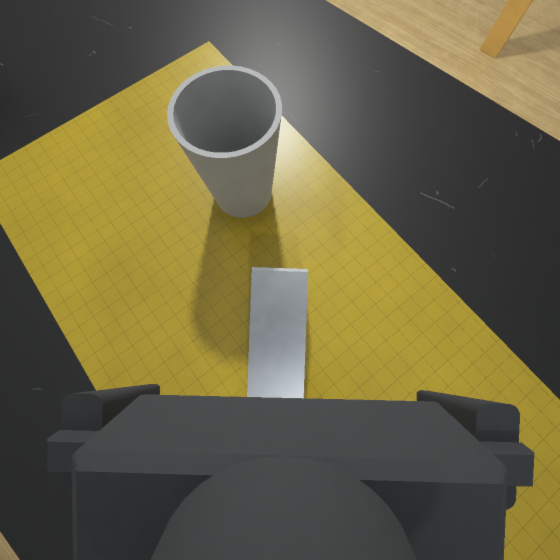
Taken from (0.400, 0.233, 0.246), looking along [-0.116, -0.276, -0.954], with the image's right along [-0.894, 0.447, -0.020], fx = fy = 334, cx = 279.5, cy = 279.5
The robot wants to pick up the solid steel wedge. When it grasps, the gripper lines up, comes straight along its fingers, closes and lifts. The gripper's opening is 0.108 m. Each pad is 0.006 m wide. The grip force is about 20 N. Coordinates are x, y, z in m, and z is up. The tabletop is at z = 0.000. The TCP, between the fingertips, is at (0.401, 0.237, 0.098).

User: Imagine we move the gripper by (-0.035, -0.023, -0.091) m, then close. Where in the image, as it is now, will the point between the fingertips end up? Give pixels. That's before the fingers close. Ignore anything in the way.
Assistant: (316, 335)

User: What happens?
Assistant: It's held firmly, and lifts cleanly.

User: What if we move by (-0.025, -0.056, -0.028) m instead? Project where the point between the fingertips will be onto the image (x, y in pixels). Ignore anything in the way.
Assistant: (281, 275)

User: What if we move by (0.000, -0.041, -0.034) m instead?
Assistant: (253, 321)

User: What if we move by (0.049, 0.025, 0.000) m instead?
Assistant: (201, 515)

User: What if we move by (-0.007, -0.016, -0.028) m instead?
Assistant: (285, 356)

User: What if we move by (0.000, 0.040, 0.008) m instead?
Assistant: (337, 498)

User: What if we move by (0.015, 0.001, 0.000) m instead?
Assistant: (256, 412)

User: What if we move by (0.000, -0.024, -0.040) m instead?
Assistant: (267, 350)

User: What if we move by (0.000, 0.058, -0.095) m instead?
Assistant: (327, 474)
